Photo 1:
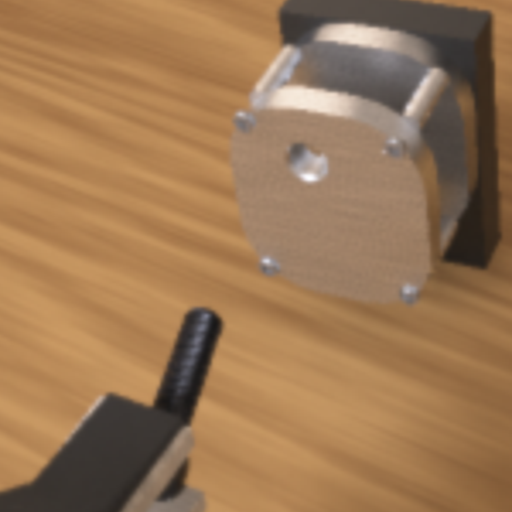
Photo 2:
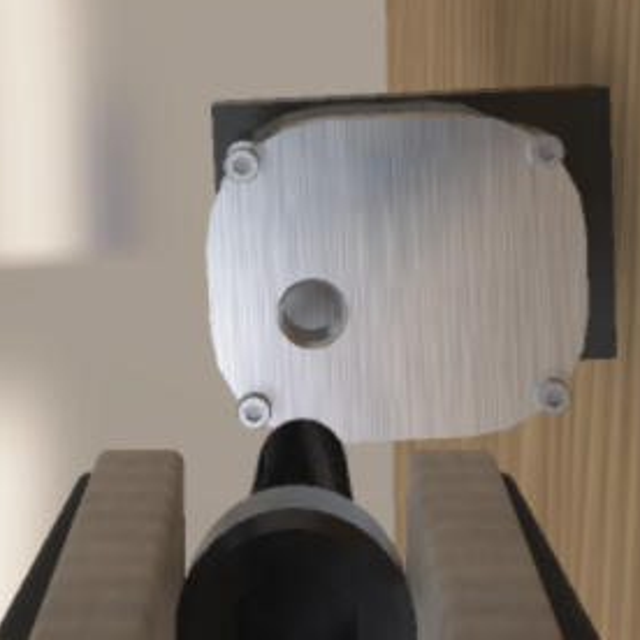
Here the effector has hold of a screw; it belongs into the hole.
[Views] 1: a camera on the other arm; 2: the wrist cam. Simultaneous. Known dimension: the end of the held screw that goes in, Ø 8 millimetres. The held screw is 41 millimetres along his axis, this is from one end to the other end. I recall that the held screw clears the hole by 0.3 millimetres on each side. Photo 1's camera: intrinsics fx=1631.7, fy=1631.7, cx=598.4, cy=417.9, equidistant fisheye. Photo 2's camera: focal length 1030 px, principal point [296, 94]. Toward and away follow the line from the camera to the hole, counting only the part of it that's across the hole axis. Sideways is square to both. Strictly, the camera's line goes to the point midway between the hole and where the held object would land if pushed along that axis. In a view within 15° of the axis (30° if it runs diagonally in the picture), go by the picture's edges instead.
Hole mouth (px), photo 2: [312, 313]
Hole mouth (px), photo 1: [306, 162]
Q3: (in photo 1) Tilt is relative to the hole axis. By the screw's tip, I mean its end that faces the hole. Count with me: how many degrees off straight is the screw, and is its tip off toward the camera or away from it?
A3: 7 degrees, away from the camera.
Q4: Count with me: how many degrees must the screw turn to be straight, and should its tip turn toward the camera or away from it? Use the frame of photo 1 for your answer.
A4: 7 degrees, toward the camera.
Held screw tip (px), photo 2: [302, 461]
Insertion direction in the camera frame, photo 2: [-0.02, -0.06, 1.00]
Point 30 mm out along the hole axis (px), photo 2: [321, 388]
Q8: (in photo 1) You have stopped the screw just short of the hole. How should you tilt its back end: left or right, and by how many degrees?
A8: Left, 9°
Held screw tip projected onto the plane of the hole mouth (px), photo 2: [294, 305]
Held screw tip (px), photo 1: [204, 321]
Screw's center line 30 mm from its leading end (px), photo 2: [297, 571]
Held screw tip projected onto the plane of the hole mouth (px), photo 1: [310, 154]
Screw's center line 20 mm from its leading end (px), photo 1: [177, 396]
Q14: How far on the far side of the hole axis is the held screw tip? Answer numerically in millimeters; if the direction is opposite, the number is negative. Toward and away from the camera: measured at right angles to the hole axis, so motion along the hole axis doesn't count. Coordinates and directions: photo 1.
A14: -2.8
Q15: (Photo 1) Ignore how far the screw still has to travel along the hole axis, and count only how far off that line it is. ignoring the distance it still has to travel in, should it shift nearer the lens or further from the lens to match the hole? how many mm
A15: further from the lens, 2.8 mm
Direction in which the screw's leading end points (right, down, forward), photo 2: [0.02, 0.13, 0.99]
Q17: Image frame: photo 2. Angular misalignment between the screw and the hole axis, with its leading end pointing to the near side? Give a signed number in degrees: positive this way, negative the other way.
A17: -11
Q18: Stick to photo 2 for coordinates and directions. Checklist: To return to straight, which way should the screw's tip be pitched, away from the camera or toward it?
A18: The tip should be pitched 11° toward the camera.
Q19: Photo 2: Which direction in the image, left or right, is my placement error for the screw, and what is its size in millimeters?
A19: Left, 2.4 mm
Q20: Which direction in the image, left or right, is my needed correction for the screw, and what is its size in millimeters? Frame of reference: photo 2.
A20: Right, 2.4 mm
